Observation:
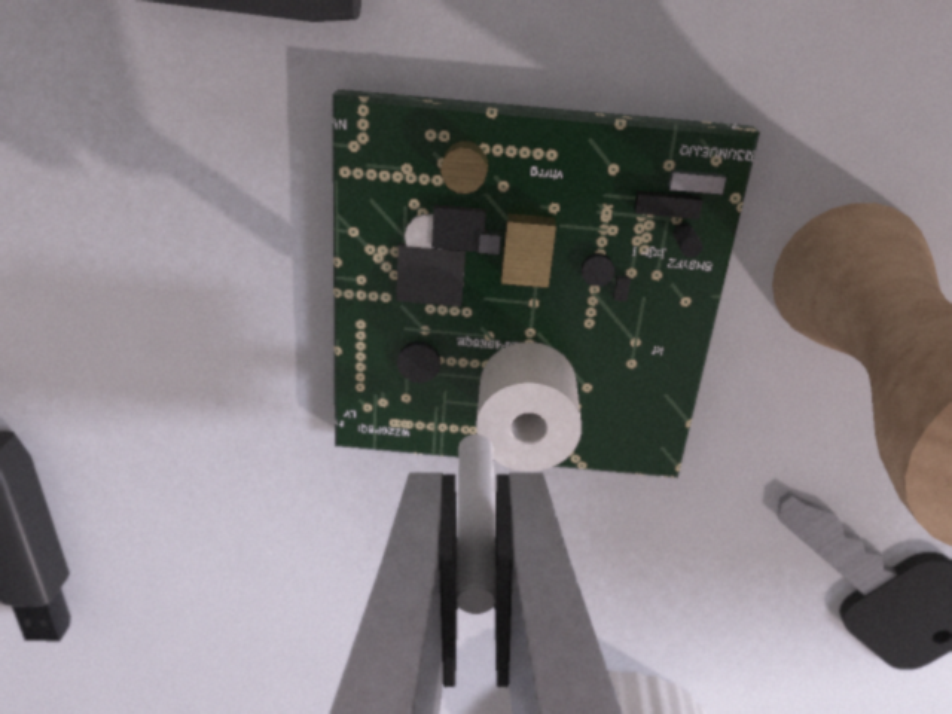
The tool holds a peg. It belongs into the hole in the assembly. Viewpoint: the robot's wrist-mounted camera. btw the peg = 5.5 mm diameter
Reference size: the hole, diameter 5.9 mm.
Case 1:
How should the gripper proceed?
Swing the peg's back end 3° left and 3° toward the camera, pivoting on its tip. Shift the peg 8.4 mm right and 2.2 mm toward the camera. Then push it straight in.
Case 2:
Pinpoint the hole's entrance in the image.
[528, 428]
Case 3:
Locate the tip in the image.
[476, 446]
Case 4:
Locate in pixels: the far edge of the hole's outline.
[527, 443]
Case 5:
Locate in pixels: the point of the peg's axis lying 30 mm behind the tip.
[476, 588]
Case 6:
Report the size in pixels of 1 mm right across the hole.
6.2
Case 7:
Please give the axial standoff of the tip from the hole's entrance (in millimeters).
2.6 mm
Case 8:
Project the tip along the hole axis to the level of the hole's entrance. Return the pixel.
[476, 437]
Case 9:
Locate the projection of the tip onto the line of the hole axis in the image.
[528, 437]
